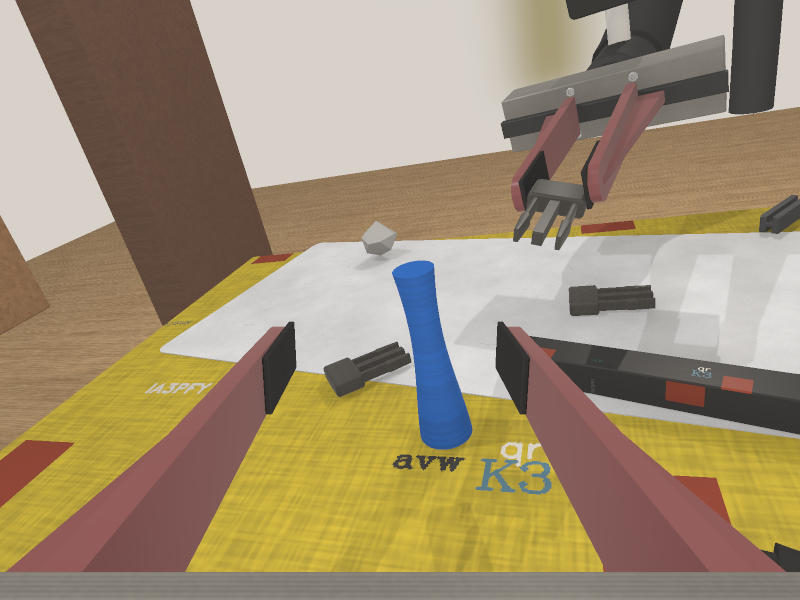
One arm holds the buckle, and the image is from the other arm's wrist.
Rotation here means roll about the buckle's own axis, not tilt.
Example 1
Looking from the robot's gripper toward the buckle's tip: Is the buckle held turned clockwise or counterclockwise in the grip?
Counterclockwise
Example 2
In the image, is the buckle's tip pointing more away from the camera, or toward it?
Toward
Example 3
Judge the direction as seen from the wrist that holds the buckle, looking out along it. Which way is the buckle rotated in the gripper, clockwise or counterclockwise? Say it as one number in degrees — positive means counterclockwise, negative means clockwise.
18
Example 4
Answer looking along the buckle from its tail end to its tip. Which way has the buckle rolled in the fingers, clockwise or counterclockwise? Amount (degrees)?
18° counterclockwise
